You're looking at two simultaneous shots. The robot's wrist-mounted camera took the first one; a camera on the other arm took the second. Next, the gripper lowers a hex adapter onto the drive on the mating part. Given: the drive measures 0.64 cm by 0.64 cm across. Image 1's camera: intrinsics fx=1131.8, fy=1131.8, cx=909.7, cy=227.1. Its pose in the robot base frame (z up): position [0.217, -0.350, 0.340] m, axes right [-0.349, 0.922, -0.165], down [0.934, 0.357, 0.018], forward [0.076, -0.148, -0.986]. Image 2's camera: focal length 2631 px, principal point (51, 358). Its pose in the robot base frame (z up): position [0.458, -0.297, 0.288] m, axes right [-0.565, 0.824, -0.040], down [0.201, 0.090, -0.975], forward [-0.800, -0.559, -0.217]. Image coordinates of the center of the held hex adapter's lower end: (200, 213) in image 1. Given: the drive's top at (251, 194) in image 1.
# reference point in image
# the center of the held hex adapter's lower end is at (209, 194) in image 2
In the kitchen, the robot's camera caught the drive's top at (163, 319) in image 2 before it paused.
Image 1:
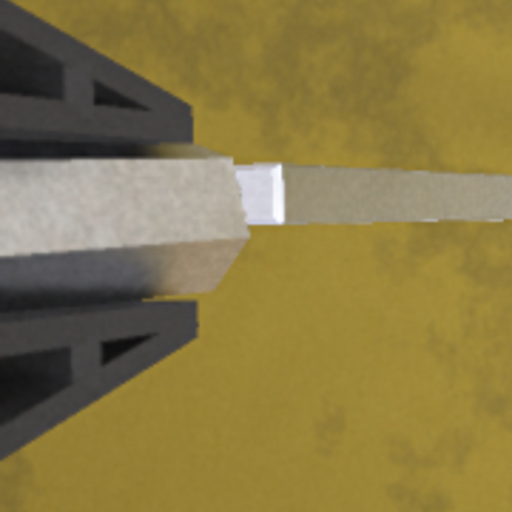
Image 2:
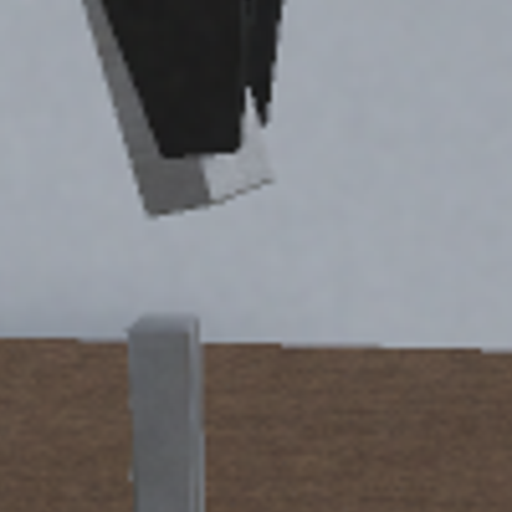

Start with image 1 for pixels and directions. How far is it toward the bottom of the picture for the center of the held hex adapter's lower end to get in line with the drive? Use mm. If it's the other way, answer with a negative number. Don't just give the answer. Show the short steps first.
Leading end at (200, 213), drive at (251, 194)
Gap along the axis ≈ 12.6 mm
Pushed straight on, it lands at (296, 212)
Its miss has a component of 18.3 px toward the bottom of the picture
Scale that way ≈ 9.64 px/mm
Offset = 18.3 / 9.64 = 1.9 mm
Answer: -1.9
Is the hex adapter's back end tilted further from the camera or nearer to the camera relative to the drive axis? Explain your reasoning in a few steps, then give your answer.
If it were straight, the hex adapter would be seen about 42° from end-on
It's seen about 56° from end-on
Its back end leans 56 - 42 = 14° further from the camera, so its leading end points nearer to the camera
Answer: Further
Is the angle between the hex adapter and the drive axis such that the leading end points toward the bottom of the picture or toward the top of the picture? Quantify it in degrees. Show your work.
Leading end at (200, 213)
10 mm back along its center line: (84, 220)
If it were straight, that would be at (106, 214)
The difference has a component of 5.9 px toward the bottom of the picture
At about 11.91 px/mm, that's 5.9 / 11.91 = 0.5 mm
Its back end leans asin(0.5 / 10) = 3° that way, so its leading end points toward the top of the picture
Answer: Up, 3°
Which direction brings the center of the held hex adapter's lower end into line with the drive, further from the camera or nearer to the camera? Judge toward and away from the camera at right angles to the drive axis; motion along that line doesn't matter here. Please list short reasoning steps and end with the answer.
Image 1: leading end at (200, 213), drive at (251, 194)
Image 2: leading end at (209, 194), drive at (163, 319)
Let g be the gap along the axis, d the offset away from image 1's camera, and s the offset downward in image 1
s ≈ 1.9 mm
In image 1 it looks 4.1 mm out along the axis: 0.64 g + 0.77 d - 0.01 s = 4.1
In image 2 it looks 11.8 mm out along the axis: 0.98 g + 0.04 d - 0.2 s = 11.8
Solving: g = 12.6 mm, d = -5.2 mm
Answer: Further
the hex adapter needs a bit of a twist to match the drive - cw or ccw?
ccw
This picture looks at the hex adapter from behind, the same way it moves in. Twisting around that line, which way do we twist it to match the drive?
Counterclockwise.
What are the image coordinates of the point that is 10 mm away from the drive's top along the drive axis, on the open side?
(173, 193)
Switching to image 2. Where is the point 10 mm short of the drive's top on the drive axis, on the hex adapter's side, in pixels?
(160, 218)
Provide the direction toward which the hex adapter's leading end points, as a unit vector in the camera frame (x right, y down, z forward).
[0.29, 0.94, 0.20]
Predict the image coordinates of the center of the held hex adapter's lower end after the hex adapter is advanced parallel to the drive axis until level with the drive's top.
(212, 324)
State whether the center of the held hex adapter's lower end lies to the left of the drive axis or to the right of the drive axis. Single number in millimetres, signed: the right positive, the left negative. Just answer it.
4.7
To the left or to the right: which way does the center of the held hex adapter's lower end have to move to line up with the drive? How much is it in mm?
Left, 4.7 mm
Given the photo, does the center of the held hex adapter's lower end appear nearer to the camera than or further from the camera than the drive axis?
Nearer
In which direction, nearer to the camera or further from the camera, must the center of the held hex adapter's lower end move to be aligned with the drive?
Further
